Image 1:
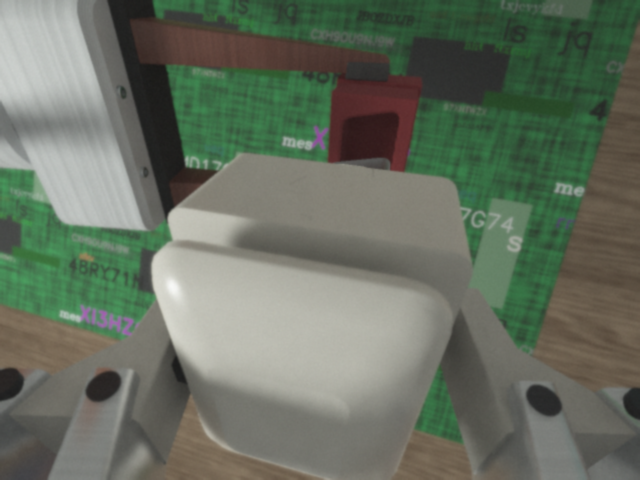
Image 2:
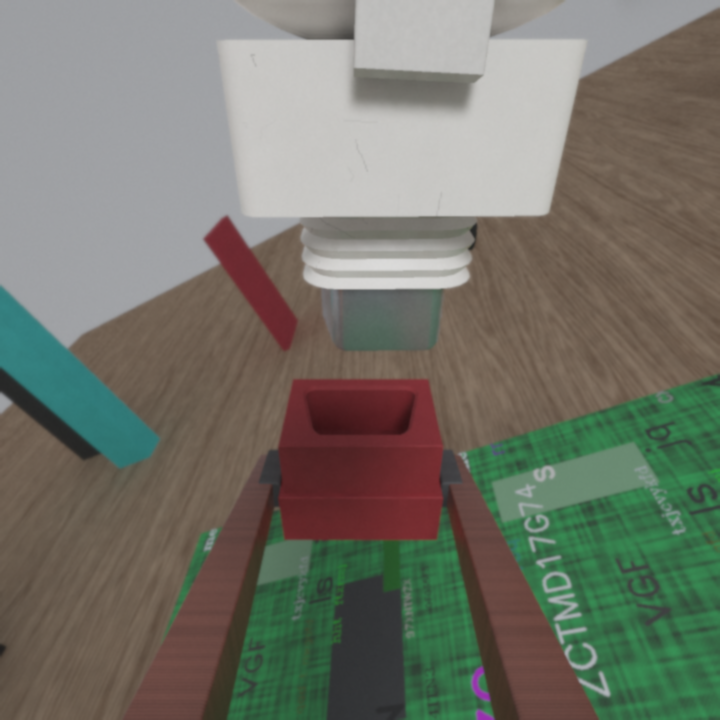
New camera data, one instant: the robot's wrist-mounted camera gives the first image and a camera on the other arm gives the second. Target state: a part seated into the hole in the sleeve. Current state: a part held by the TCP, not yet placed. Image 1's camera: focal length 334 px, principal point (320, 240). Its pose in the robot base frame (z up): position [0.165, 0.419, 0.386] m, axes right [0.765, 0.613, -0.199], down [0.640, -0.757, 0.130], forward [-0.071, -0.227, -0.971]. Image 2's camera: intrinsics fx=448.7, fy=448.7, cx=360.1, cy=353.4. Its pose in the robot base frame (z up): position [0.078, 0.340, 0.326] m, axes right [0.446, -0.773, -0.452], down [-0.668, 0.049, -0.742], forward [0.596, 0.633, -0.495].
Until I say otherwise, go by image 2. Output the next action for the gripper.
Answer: Shift the part 6.2 mm left. Then guide it straight in.
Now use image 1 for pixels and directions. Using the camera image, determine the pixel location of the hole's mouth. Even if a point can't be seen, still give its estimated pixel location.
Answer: (366, 155)
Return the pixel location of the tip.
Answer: (355, 199)
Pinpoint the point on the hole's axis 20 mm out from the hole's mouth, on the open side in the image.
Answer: (360, 175)
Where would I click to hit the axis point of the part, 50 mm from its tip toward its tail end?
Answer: (322, 298)
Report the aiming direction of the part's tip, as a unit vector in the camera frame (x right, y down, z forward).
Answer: [0.24, -0.56, 0.80]
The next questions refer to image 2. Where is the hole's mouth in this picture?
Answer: (360, 408)
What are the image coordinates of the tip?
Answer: (383, 331)
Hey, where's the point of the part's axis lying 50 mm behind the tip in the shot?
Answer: (389, 122)
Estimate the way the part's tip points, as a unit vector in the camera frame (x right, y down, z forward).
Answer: [0.00, 0.84, 0.55]
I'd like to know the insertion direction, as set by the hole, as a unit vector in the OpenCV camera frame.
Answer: [0.00, 0.85, 0.53]
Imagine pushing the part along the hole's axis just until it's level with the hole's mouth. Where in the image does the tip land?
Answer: (381, 409)
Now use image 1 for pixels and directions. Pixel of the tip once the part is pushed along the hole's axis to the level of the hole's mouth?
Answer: (363, 169)
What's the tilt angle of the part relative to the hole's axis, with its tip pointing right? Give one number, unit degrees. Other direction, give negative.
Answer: 1
